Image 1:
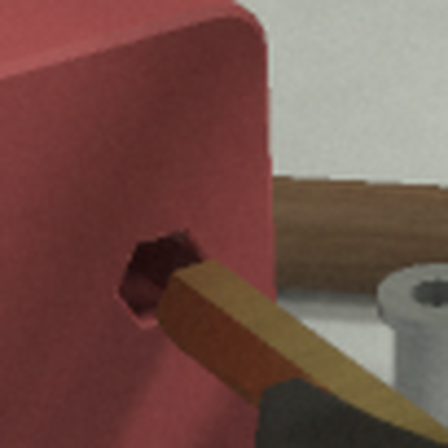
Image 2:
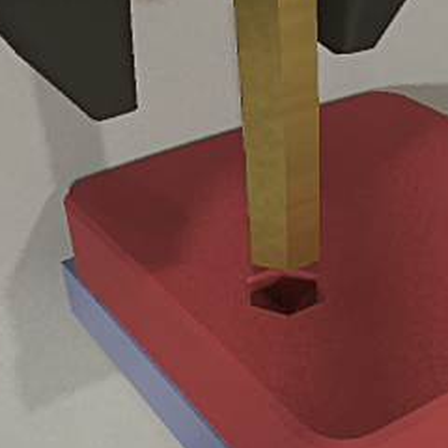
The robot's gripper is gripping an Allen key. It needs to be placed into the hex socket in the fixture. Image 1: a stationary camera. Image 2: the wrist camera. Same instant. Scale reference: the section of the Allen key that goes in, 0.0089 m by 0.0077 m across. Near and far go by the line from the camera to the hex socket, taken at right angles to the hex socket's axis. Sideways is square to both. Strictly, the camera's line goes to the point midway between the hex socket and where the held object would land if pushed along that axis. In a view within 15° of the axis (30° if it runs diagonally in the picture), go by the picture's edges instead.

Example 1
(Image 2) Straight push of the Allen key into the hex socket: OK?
Yes. It's lined up and straight, so slide it straight in.
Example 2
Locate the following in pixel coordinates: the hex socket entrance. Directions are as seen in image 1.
[164, 278]
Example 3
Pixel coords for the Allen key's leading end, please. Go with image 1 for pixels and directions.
[191, 300]
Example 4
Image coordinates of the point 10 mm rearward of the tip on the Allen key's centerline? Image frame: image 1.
[251, 344]
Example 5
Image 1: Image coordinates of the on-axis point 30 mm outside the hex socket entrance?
[344, 417]
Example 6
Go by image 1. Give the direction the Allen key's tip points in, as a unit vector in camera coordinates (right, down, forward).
[-0.55, -0.38, 0.74]
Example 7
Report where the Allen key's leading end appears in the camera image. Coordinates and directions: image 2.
[283, 254]
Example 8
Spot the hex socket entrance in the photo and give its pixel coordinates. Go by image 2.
[284, 289]
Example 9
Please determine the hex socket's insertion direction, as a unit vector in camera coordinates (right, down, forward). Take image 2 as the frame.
[0.11, 0.72, 0.69]
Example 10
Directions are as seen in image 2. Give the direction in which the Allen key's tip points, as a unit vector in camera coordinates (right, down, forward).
[0.12, 0.71, 0.69]
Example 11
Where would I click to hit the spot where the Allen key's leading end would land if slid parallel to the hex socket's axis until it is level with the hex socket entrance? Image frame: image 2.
[284, 289]
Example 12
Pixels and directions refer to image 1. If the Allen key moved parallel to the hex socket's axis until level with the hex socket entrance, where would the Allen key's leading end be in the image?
[164, 278]
